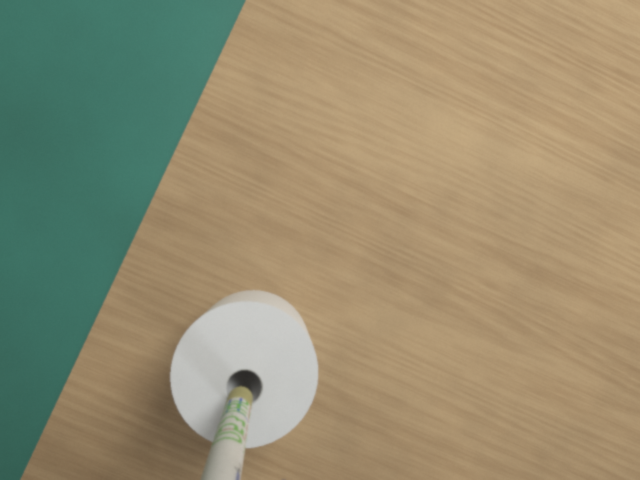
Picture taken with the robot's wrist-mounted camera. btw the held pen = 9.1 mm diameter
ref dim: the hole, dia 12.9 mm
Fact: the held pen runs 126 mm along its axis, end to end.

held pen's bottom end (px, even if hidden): [240, 398]
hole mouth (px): [243, 387]
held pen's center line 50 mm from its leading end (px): [224, 464]
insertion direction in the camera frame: [-0.10, 0.02, 1.00]
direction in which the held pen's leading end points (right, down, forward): [-0.10, 0.02, 1.00]
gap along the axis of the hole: 0.2 mm
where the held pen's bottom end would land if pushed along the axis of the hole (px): [240, 398]
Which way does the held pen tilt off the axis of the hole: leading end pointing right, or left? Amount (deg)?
0°
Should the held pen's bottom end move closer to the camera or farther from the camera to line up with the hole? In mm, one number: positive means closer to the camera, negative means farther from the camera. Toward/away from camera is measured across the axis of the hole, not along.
3.9
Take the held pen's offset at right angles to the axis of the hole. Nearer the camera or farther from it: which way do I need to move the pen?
Nearer the camera.
